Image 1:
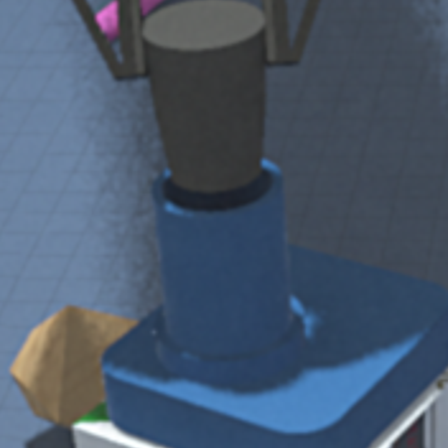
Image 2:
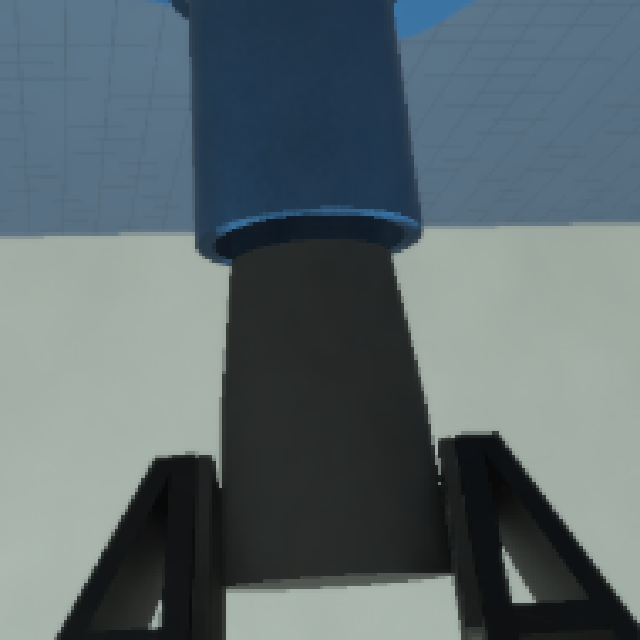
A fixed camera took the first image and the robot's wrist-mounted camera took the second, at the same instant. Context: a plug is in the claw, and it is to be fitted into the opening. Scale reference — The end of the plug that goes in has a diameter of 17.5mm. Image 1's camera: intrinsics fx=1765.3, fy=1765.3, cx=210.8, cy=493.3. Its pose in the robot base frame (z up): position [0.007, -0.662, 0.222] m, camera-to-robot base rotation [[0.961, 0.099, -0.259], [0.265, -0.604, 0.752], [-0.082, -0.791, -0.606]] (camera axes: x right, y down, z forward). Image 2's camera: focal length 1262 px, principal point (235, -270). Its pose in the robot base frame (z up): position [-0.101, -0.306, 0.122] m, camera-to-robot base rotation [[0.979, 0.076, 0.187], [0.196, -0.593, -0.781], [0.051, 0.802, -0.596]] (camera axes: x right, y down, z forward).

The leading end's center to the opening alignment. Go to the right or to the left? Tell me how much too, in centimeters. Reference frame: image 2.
0.00 cm
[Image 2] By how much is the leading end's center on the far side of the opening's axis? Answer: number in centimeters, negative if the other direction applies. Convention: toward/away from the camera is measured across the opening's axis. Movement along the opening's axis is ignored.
-0.11
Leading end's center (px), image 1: (215, 169)
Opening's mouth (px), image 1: (217, 184)
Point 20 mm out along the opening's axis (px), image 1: (206, 65)
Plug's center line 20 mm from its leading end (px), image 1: (205, 49)
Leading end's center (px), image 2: (310, 261)
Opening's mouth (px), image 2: (309, 241)
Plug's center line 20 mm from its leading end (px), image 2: (332, 520)
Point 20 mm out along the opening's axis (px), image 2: (330, 493)
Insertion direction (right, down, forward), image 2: [-0.05, -0.80, 0.60]
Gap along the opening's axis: 0.20 cm
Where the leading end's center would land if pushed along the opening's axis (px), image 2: (309, 238)
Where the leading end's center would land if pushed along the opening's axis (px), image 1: (216, 181)
